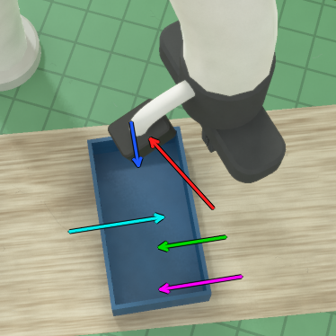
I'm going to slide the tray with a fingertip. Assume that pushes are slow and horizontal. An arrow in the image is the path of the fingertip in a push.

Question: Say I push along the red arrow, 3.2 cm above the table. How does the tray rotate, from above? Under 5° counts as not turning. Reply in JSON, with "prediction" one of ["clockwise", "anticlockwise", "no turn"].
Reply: {"prediction": "anticlockwise"}
